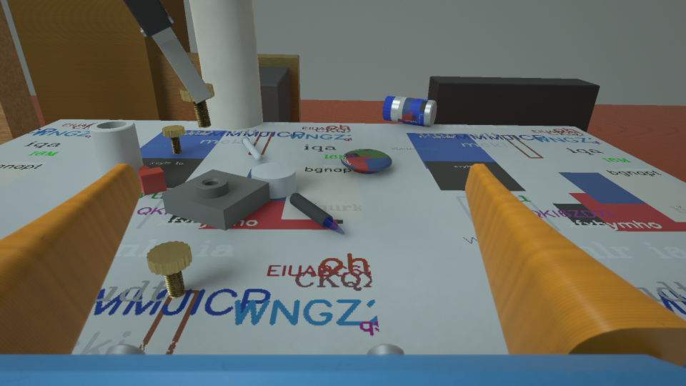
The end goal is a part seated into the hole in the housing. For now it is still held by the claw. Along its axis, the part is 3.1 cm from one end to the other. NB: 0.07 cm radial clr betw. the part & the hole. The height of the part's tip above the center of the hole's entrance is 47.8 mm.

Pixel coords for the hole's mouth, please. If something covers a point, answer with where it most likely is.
(211, 181)
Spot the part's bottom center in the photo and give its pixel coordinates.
(205, 126)
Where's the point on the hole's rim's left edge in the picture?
(204, 182)
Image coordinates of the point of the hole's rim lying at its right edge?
(218, 180)
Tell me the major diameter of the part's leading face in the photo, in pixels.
13
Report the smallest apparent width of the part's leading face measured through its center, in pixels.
4
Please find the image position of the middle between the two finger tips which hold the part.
(200, 92)
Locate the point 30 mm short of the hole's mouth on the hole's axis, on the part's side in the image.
(206, 147)
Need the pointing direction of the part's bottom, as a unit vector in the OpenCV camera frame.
[0.05, 0.87, 0.49]
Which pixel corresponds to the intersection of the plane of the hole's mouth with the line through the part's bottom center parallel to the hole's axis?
(212, 181)
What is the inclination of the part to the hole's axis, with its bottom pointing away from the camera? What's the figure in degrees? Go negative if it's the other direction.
2
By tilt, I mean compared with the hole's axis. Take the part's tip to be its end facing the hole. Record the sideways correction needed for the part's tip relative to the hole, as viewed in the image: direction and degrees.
Left, 5°
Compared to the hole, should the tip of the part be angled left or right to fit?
Left.
